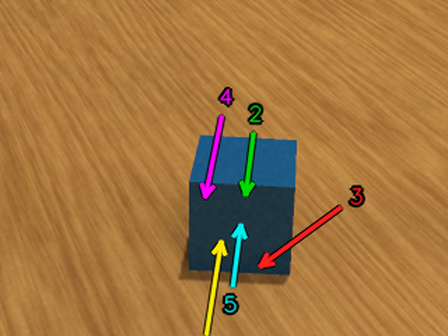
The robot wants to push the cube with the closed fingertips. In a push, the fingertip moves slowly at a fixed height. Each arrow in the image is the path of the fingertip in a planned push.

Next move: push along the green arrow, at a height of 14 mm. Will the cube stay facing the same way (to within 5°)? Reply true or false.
true
